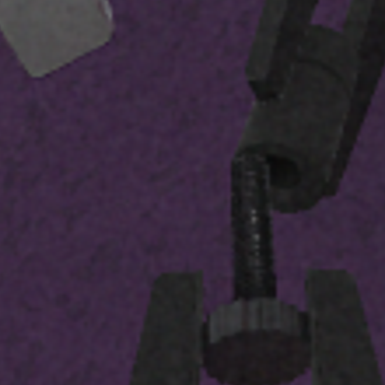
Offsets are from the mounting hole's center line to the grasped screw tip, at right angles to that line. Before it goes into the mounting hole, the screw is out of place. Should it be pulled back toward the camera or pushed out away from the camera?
Pushed out
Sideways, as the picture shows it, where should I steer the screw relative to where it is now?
Further right
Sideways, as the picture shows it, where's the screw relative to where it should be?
Too far left
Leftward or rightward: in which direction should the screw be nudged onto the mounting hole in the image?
Rightward
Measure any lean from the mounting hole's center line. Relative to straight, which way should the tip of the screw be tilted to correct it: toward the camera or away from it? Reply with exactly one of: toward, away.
away
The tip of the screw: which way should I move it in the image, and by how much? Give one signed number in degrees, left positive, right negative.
-18°
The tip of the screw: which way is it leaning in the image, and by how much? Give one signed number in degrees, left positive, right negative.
18°
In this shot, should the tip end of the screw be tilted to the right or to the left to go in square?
It should be tilted to the right.
